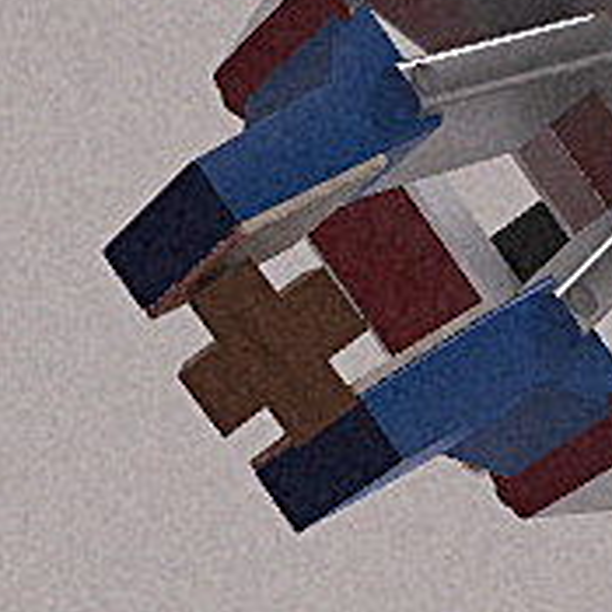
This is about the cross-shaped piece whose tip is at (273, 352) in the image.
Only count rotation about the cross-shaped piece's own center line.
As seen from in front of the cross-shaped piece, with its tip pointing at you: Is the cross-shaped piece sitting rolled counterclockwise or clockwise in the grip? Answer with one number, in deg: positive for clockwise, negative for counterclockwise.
-2
